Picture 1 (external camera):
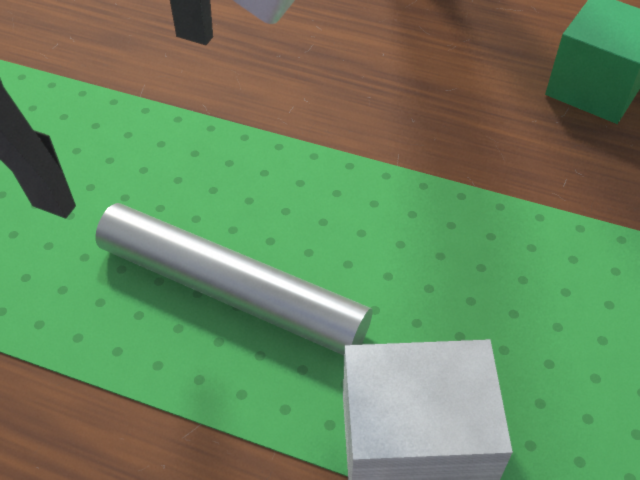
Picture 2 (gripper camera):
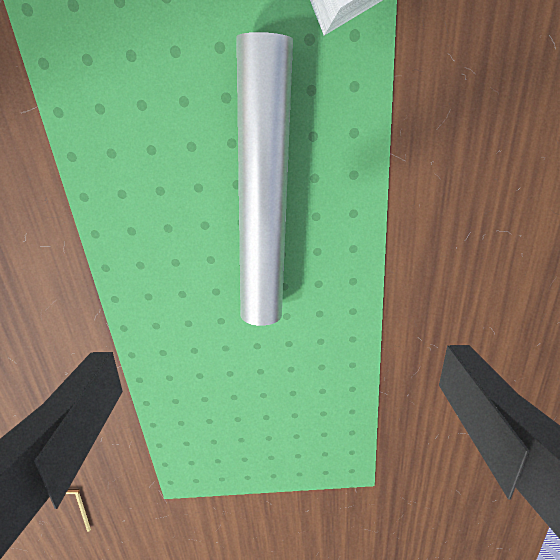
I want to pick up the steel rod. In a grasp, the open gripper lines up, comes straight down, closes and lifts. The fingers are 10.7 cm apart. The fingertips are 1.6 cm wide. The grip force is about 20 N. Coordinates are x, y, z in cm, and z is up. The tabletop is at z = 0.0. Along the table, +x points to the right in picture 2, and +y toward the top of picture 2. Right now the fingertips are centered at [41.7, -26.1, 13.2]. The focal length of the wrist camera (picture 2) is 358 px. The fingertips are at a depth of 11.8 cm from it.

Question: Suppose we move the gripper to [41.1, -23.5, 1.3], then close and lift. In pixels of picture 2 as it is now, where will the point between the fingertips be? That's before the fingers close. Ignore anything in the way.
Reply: [267, 207]

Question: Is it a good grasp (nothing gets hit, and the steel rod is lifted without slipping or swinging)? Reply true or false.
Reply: true

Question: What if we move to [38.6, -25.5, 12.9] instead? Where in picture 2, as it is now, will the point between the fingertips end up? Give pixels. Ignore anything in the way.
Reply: [187, 346]

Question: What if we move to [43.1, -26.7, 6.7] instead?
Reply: [306, 294]
